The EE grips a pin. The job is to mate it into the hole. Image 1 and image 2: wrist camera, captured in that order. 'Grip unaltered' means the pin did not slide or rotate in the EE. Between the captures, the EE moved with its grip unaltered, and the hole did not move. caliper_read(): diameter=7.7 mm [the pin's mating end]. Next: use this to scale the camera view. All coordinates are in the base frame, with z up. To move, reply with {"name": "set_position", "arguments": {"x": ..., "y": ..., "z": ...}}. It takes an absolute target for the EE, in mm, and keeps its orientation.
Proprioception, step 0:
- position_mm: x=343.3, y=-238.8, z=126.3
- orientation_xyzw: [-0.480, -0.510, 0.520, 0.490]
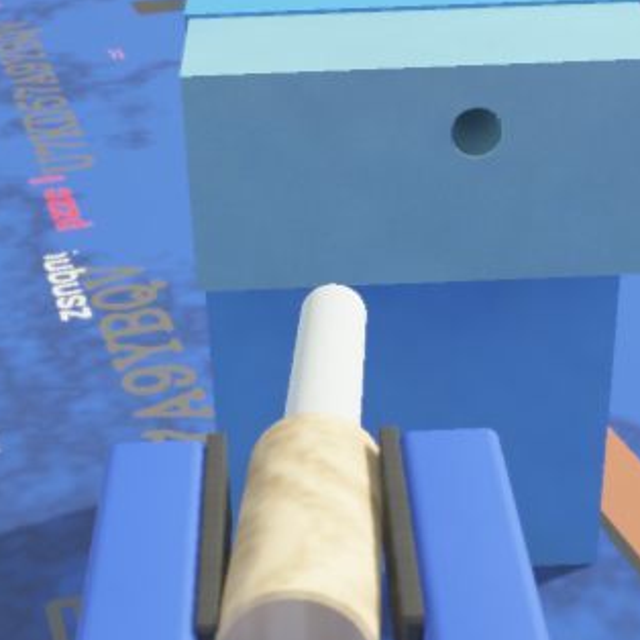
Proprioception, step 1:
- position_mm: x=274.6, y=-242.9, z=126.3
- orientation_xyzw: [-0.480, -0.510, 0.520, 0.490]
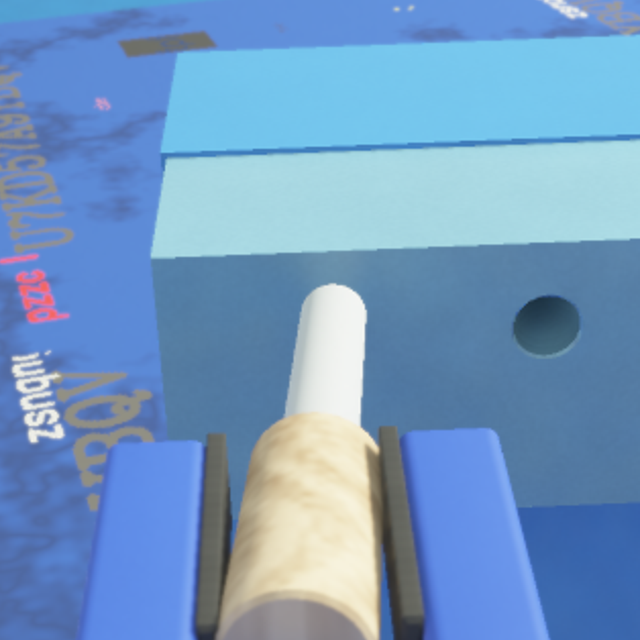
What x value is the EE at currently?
274.6
